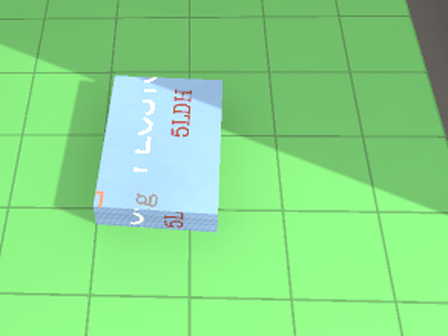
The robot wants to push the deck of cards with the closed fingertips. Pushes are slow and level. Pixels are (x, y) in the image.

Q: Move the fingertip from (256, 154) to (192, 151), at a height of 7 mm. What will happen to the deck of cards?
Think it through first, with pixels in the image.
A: In the image, it goes mostly left.
The center of mass is at (162, 148).
The push's line passes through the center of mass.
Pushing left, through the center of mass, slides it with almost no turn.
Answer: It slides along with almost no turn.
